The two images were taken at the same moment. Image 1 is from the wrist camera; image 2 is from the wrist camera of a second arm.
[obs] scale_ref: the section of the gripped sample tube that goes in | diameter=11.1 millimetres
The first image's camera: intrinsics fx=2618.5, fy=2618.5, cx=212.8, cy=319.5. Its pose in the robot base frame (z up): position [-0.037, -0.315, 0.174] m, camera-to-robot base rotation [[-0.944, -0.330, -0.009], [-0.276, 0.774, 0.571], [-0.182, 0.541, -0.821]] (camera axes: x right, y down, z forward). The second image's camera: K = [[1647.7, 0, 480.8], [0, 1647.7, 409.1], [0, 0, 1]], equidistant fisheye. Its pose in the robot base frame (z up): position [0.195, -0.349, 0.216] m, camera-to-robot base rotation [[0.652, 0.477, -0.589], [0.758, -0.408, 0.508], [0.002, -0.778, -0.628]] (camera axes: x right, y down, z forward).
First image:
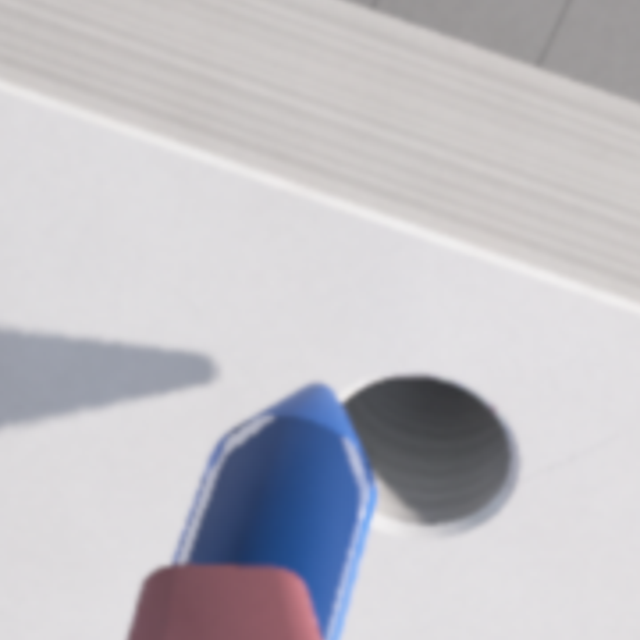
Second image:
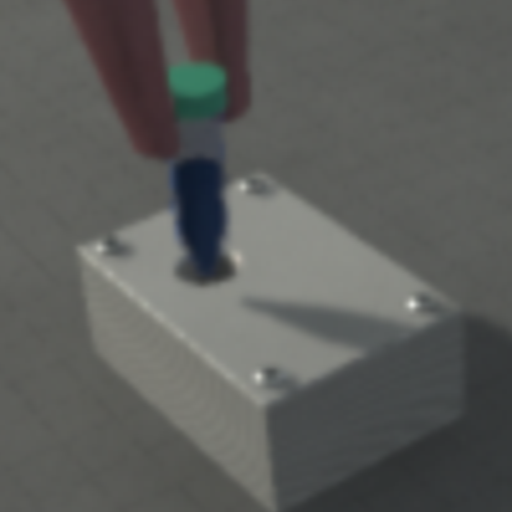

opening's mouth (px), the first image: (417, 457)
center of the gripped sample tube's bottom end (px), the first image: (318, 399)
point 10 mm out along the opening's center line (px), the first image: (399, 545)
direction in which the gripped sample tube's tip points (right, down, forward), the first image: [0.21, -0.54, 0.82]
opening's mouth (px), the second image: (207, 265)
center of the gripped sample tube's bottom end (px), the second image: (206, 274)
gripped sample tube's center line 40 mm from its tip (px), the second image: (191, 100)
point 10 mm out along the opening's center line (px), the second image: (203, 225)
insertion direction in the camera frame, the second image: [0.00, 0.78, 0.63]
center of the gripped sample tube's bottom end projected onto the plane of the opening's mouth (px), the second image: (208, 292)
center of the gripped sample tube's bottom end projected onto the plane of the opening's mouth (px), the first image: (327, 362)
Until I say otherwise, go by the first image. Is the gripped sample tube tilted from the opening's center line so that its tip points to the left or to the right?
right
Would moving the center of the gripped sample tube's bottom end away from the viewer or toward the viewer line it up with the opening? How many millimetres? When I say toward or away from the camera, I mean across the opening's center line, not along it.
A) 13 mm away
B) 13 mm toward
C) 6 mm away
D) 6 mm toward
C
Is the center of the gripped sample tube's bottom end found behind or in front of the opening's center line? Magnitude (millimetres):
in front, 6 mm
